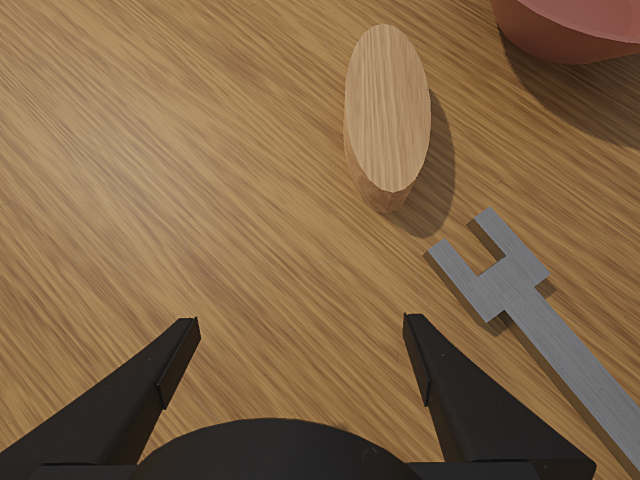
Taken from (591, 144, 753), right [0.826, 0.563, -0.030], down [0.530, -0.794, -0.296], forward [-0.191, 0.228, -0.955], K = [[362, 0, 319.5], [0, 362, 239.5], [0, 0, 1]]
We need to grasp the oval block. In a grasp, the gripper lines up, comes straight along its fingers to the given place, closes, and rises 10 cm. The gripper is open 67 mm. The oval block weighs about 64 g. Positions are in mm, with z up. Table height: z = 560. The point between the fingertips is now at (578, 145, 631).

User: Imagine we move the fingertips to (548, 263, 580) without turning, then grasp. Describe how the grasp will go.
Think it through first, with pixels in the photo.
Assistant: Open fingertips: (327, 123) and (448, 119)
Their height above the table: 20 mm
Way in: clear.
The fingers overlap it by 15 mm from their tips.
Width at the pads: 44 mm
Once gripped, the pads press on it head-on.
Weight: about 64 g
Center of mass: (383, 117)
The pads can hold that.
Answer: It's held firmly, and lifts cleanly.
